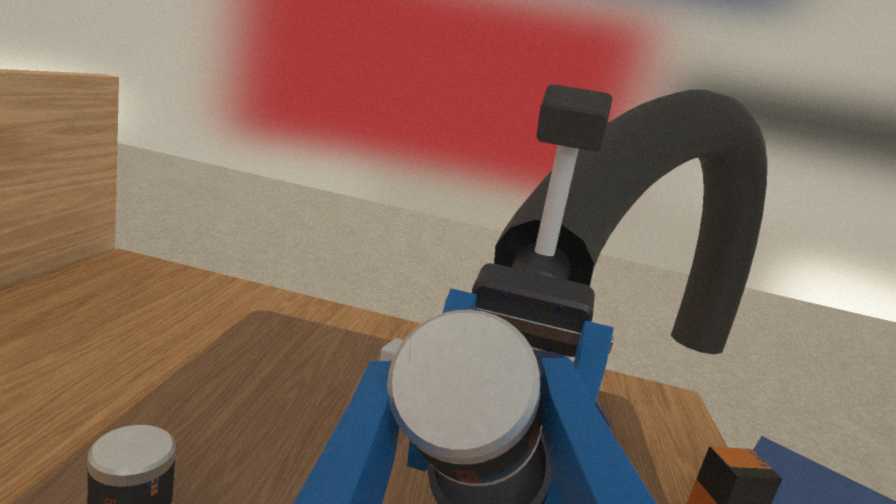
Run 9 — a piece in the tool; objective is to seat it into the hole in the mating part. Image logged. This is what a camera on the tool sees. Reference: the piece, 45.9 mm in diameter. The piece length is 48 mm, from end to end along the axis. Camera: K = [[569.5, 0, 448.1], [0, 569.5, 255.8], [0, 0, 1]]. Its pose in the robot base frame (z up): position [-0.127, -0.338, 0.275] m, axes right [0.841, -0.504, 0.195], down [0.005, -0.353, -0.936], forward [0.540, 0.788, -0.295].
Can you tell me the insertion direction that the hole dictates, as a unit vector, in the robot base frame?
[0.53, 0.48, -0.70]
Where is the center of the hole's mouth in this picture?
(489, 458)
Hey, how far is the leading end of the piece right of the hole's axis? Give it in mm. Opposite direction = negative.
-3.7
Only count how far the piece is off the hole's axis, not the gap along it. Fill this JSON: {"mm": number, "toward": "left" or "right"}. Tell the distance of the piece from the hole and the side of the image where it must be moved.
{"mm": 3.7, "toward": "right"}
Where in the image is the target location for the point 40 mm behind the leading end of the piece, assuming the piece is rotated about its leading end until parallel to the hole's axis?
(476, 389)
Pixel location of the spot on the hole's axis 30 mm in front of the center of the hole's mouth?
(489, 445)
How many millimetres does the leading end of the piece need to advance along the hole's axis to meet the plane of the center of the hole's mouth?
Hard to tell when looking along the axis: about 37 to 65 mm. A look from the side would help.
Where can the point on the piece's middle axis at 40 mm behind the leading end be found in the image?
(464, 385)
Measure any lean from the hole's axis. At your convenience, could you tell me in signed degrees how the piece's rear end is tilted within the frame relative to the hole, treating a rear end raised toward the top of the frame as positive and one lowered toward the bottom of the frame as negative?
+2°
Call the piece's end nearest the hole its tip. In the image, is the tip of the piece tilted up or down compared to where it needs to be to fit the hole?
down
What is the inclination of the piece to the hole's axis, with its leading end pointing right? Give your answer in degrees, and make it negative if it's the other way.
5
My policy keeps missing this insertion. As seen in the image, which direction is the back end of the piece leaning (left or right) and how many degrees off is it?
Left, 5 degrees
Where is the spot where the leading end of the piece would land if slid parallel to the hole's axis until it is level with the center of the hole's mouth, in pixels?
(480, 446)
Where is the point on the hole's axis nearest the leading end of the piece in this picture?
(489, 434)
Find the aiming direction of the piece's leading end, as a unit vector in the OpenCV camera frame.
[0.15, 0.52, 0.84]
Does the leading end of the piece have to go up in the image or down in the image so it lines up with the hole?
Down
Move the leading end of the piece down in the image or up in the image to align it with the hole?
Down
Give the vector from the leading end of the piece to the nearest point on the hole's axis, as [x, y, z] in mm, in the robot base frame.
[1.7, -5.5, -2.4]
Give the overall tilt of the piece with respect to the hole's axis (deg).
5 degrees
